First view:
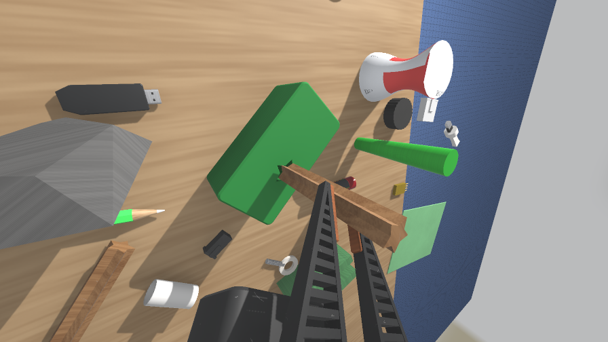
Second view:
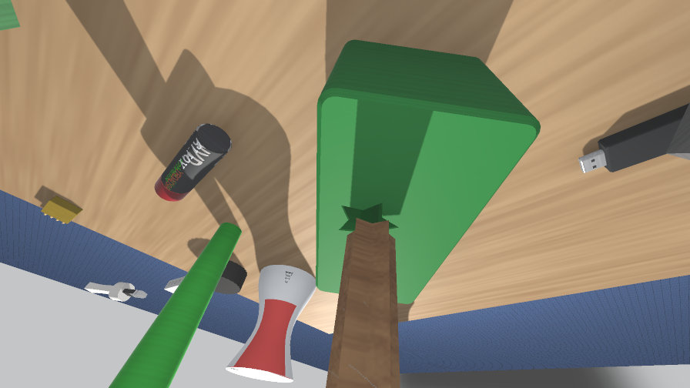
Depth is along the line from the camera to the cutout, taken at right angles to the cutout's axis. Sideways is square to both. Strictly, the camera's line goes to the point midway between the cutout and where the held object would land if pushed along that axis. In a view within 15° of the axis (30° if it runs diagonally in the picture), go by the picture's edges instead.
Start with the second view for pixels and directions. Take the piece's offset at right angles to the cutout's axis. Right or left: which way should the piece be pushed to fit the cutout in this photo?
It should be pushed to the left.
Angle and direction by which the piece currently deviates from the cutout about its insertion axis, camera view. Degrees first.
11° clockwise
